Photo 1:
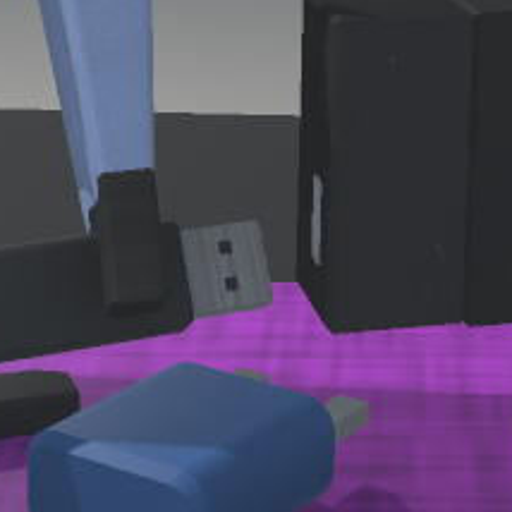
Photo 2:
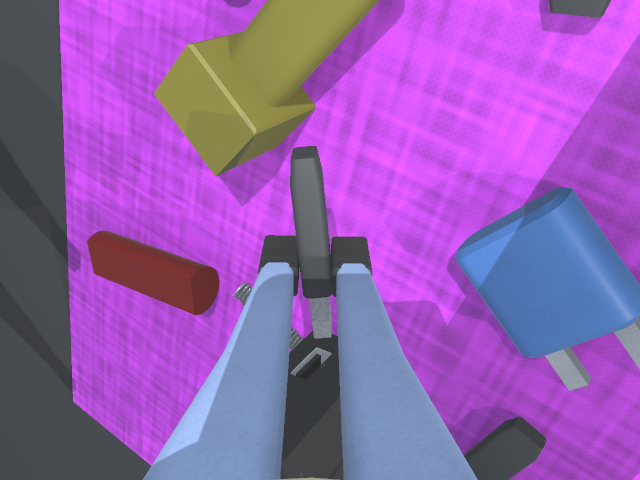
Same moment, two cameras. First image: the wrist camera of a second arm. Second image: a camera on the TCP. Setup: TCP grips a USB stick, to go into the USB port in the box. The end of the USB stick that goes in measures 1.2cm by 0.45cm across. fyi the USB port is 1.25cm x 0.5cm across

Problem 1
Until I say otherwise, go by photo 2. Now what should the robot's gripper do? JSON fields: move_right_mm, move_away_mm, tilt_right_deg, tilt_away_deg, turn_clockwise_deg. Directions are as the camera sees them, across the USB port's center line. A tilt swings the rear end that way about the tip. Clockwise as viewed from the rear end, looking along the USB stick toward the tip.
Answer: {"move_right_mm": -3.2, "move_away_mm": -5.1, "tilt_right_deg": 5, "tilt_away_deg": -6, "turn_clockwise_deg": 33}

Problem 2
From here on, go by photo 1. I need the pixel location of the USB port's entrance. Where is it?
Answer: (316, 219)

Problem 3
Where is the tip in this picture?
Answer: (262, 263)

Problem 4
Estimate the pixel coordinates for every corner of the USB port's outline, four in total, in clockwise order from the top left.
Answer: (313, 172), (321, 182), (319, 266), (311, 255)

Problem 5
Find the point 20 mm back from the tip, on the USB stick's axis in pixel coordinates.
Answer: (125, 285)

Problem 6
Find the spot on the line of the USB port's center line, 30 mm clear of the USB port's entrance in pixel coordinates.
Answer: (106, 233)

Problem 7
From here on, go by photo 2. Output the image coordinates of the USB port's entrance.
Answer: (311, 363)

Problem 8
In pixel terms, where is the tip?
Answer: (322, 326)

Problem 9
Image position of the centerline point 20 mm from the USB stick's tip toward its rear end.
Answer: (315, 256)

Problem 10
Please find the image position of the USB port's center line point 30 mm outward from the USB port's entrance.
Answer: (308, 262)

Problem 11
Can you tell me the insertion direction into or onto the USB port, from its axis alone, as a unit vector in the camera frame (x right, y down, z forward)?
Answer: [0.01, 0.88, 0.47]

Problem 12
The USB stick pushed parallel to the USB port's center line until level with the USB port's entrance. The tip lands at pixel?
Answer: (323, 350)

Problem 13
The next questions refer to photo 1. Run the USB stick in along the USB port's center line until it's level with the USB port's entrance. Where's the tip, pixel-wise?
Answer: (315, 259)
